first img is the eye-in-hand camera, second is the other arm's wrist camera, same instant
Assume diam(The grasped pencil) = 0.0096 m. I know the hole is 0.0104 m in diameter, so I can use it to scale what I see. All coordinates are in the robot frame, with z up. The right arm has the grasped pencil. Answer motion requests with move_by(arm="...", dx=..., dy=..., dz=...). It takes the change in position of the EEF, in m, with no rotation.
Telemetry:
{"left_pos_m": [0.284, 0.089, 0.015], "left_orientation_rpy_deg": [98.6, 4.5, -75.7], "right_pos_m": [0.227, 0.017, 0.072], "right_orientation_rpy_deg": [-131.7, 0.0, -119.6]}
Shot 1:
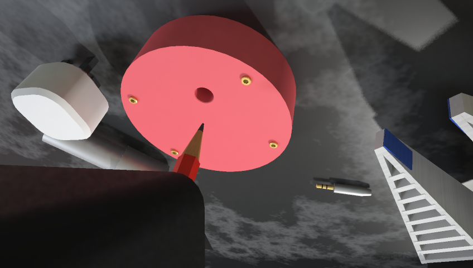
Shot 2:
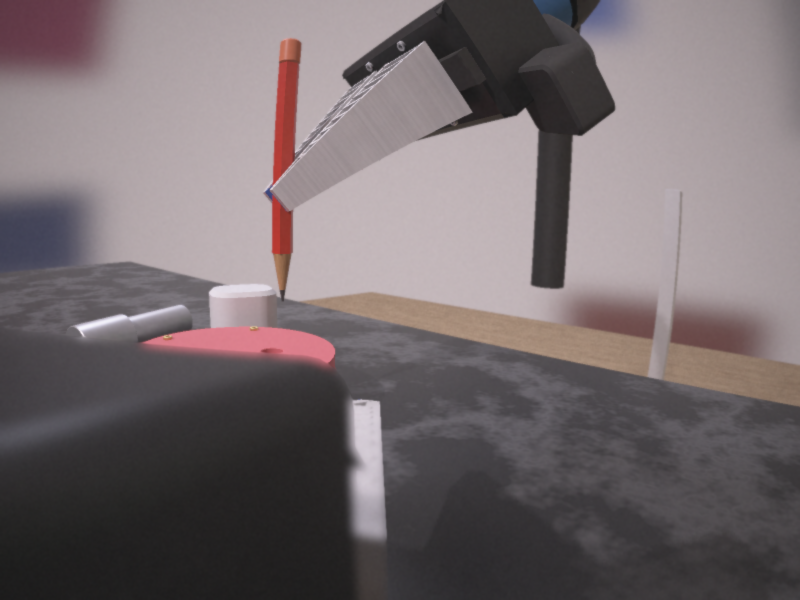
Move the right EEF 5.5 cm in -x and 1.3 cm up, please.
move_by(arm="right", dx=-0.055, dy=0.000, dz=0.013)
